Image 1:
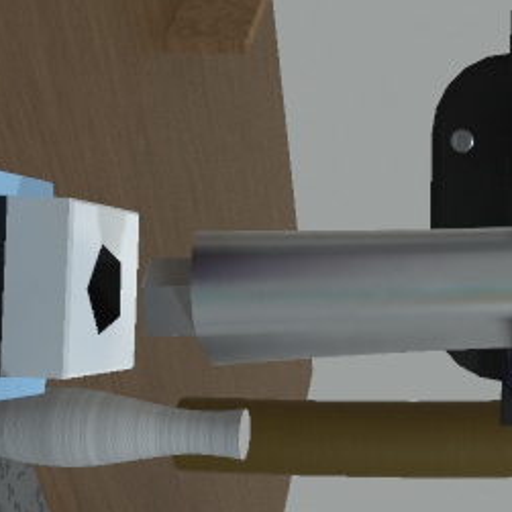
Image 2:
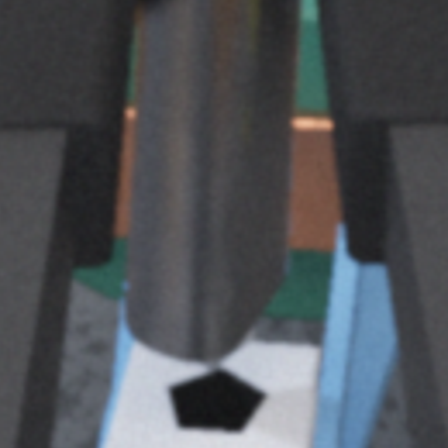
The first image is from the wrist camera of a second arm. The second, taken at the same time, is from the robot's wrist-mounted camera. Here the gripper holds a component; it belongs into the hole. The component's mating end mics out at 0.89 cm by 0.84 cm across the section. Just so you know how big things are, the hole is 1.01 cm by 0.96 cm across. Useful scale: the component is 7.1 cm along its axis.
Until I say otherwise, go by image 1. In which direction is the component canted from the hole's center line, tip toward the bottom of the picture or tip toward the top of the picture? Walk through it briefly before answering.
Tip at (149, 302)
30 mm back along its center line: (426, 291)
If it were straight, that would be at (425, 311)
The difference has a component of 19.4 px toward the top of the picture
At about 9.37 px/mm, that's 19.4 / 9.37 = 2.1 mm
Its rear end leans asin(2.1 / 30) = 4° that way, so its tip points toward the bottom of the picture
Answer: Down
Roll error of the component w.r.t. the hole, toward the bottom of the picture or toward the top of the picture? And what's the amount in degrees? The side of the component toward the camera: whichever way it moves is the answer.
19 degrees up
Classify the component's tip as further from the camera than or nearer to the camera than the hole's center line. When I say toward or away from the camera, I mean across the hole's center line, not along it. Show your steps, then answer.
Image 1: tip at (149, 302), hole at (106, 289)
Image 2: tip at (205, 334), hole at (215, 401)
Let g be the gap along the axis, d the offset away from image 1's camera, and s the offset downward in image 1
s ≈ 1.2 mm
In image 1 it looks 4.6 mm out along the axis: 0.93 g + 0.38 d = 4.6
In image 2 it looks 6.2 mm out along the axis: 0.76 g - 0.64 d + 0.09 s = 6.2
Solving: g = 5.9 mm, d = -2.5 mm
Answer: Nearer
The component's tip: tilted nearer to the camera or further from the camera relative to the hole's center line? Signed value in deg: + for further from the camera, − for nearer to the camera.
-8
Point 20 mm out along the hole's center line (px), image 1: (282, 294)
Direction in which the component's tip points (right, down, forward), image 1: [-1.00, 0.04, -0.02]
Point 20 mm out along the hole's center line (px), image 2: (212, 226)
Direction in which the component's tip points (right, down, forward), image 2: [-0.04, 0.83, 0.56]
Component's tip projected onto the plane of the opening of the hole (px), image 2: (206, 384)
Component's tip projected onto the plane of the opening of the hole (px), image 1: (97, 300)
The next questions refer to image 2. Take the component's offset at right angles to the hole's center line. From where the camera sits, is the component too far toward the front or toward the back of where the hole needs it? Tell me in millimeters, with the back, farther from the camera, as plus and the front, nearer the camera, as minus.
+2.5 mm
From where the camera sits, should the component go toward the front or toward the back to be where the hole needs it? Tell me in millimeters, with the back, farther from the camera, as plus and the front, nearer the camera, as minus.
-2.5 mm
